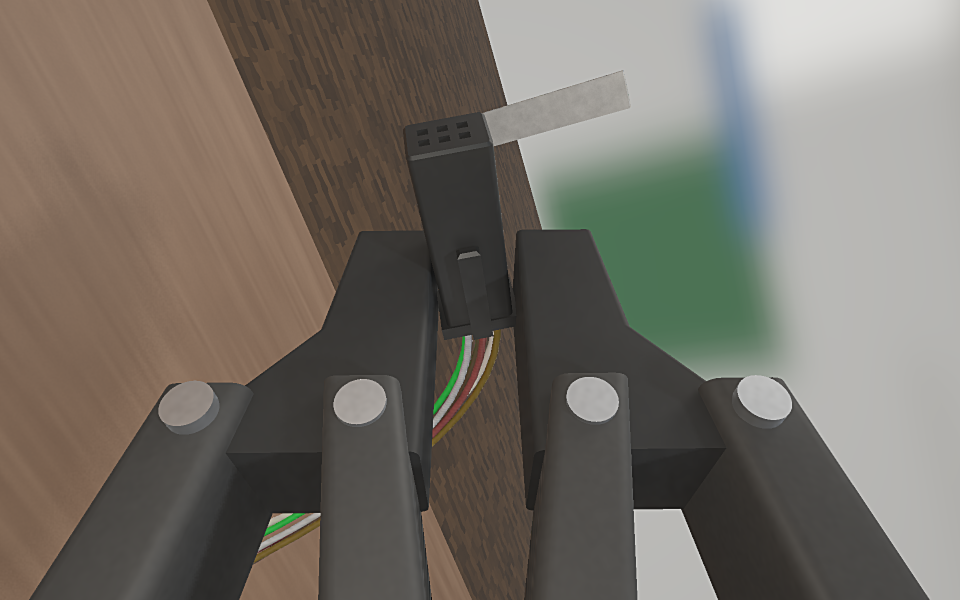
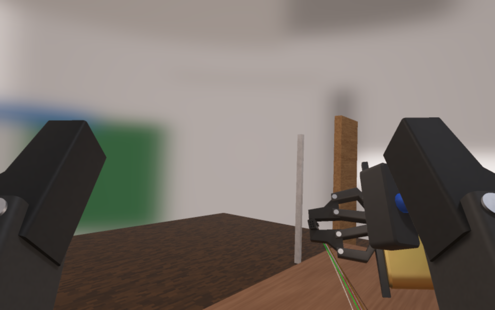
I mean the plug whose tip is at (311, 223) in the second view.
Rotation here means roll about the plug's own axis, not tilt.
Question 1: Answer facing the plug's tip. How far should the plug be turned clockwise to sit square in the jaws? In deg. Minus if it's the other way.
8
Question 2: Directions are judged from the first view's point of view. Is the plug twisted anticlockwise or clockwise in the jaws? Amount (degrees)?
8° anticlockwise
